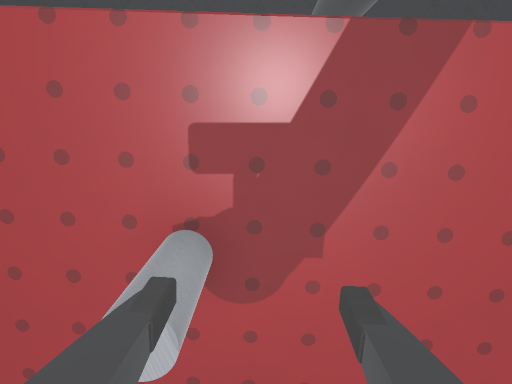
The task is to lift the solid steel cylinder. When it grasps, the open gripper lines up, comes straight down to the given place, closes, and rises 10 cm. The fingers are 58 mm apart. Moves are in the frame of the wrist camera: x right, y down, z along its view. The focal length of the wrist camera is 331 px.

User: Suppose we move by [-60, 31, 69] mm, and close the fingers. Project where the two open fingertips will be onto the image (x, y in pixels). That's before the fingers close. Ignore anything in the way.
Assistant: [100, 309] and [202, 314]

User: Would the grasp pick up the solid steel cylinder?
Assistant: Yes

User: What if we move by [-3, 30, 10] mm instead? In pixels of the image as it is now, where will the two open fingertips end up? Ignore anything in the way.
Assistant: [175, 359] and [324, 366]

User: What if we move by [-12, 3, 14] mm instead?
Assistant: [155, 287] and [300, 294]
